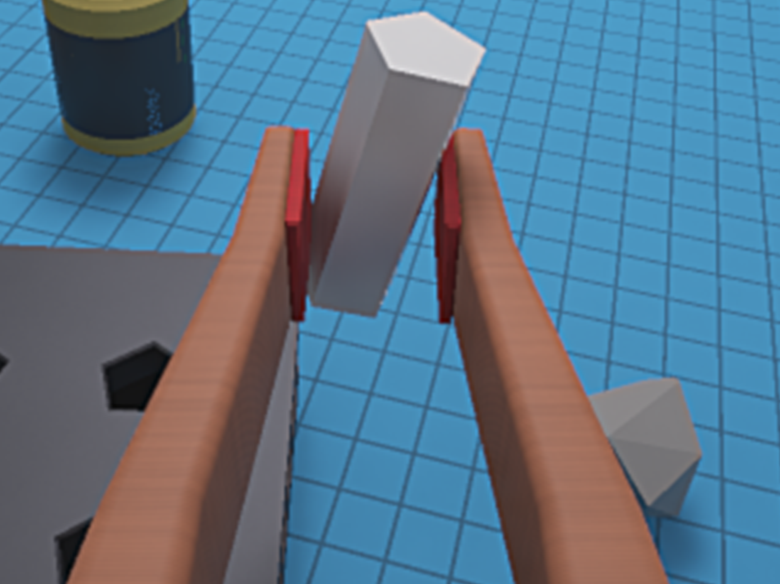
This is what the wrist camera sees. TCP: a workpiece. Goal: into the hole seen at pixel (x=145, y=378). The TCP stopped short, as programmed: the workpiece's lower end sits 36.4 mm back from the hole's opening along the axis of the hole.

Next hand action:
Swing the workpiece's upper end 11.2° left and 3.0° to the far side, pivoting on its tip. Shift the workpiece 31.1 mm left and 15.0 mm to the far side. Then push it straight in.
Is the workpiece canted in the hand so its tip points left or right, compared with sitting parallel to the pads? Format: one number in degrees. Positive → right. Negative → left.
-14.3
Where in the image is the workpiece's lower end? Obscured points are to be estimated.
(344, 279)
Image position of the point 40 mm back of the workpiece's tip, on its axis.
(426, 48)
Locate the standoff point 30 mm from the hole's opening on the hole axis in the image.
(129, 250)
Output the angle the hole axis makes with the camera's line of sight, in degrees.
40.2°
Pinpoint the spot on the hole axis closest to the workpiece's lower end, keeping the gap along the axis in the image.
(125, 219)
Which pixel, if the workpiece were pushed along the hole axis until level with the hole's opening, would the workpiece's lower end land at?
(335, 437)
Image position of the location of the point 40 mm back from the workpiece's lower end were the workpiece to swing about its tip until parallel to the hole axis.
(358, 35)
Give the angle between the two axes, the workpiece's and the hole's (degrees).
11.6°
